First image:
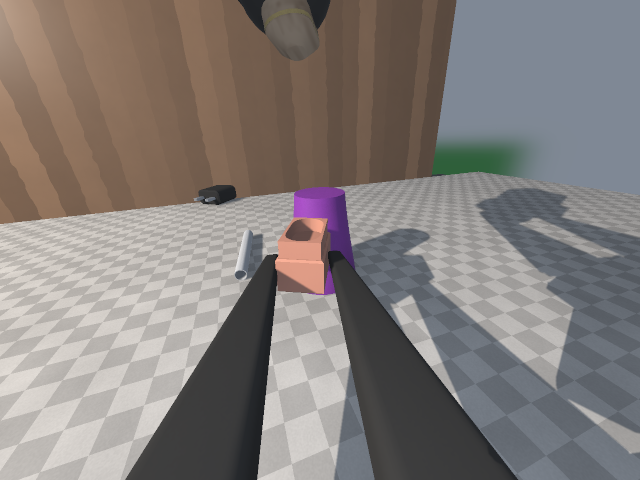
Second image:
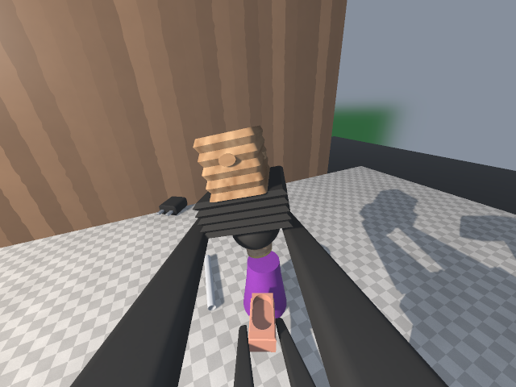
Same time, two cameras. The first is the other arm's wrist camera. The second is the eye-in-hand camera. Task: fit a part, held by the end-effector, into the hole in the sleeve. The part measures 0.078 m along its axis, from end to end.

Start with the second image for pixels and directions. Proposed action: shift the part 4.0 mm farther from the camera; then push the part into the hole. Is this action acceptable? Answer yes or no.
No. Tilt the part's rear end 11 degrees right and 7 degrees closer to the camera, pivoting on its tip. Turn it 3 degrees counterclockwise, as seen from its rear end. Then make that move, and guide it straight in.
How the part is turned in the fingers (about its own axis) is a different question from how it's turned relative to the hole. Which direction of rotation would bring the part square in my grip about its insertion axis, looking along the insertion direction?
Counterclockwise
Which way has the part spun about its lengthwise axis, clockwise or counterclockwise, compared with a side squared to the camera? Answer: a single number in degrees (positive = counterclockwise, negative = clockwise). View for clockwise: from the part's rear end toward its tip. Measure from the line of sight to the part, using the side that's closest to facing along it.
-12
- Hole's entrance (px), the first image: (305, 228)
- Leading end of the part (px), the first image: (297, 53)
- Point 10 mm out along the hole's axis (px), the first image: (304, 209)
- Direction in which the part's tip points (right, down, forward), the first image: [0.18, 0.95, 0.27]
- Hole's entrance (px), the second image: (262, 310)
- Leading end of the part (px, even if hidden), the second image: (261, 249)
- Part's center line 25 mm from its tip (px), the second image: (254, 216)
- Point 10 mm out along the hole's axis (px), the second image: (262, 302)
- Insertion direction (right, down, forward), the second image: [0.01, 0.90, 0.43]
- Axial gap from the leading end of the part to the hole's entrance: 70.5 mm
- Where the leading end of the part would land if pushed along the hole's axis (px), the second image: (262, 315)
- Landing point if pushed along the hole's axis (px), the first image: (303, 231)
